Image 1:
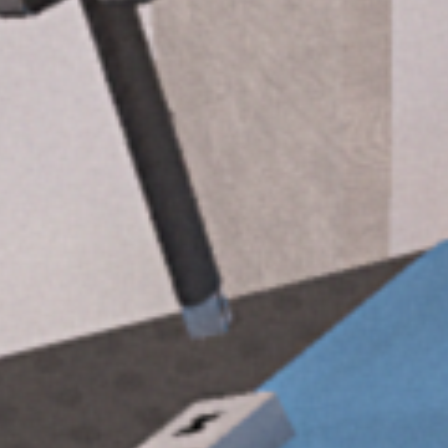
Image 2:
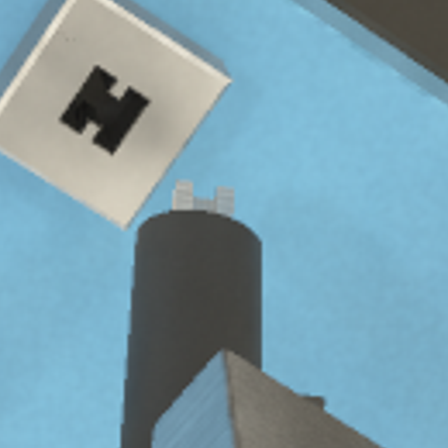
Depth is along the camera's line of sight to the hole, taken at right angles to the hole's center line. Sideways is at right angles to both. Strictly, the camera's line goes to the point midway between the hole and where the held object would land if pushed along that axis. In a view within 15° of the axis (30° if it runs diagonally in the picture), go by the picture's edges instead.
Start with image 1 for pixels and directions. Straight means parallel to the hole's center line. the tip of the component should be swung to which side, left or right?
right
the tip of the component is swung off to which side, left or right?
left
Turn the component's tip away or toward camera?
toward
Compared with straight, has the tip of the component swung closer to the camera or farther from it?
farther
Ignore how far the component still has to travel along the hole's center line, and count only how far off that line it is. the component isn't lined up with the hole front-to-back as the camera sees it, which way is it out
back, away from the camera
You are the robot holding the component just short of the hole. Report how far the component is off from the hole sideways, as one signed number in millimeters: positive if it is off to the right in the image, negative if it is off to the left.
+5.8 mm
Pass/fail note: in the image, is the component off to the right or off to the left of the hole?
Off to the right
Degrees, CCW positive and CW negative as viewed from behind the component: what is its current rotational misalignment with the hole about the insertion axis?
26°
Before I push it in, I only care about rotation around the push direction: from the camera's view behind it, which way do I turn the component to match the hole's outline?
Clockwise
